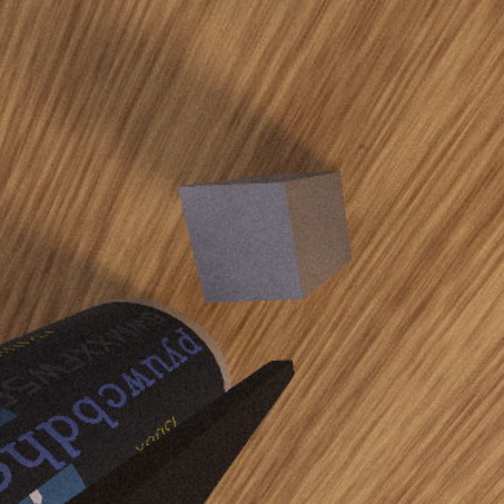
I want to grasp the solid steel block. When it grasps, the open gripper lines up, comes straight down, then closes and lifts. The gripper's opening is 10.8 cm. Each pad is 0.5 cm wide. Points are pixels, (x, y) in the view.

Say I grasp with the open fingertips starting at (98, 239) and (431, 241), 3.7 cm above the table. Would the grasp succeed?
Yes.
